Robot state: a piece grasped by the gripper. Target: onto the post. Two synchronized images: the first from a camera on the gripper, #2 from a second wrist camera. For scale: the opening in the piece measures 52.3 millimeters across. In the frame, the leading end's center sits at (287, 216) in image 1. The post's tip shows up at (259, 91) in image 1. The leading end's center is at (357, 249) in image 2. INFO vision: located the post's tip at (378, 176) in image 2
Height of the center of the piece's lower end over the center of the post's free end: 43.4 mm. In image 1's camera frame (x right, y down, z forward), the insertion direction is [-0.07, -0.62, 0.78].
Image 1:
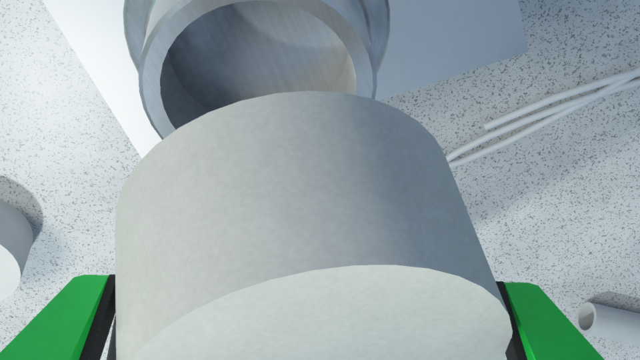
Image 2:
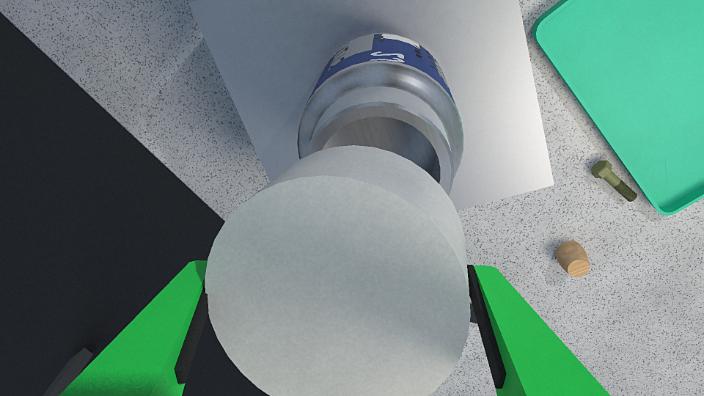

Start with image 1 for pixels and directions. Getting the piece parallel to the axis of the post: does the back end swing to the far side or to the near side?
Near side
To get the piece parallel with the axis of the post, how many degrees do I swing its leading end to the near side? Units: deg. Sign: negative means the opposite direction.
-10
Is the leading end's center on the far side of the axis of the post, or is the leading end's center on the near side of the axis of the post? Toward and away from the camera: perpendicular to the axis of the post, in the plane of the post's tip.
Near side
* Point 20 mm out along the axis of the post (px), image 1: (259, 145)
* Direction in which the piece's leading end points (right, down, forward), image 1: [-0.18, -0.74, 0.65]
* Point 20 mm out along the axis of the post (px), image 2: (376, 203)
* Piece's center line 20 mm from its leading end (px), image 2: (342, 283)
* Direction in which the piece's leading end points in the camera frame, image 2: [0.18, -0.29, 0.94]
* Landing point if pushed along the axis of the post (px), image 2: (364, 180)
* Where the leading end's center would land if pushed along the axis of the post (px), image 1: (280, 82)
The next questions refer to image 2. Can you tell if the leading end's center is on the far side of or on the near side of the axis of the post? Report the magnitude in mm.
2 mm to the far side
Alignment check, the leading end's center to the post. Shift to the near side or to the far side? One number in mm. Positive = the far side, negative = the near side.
-2
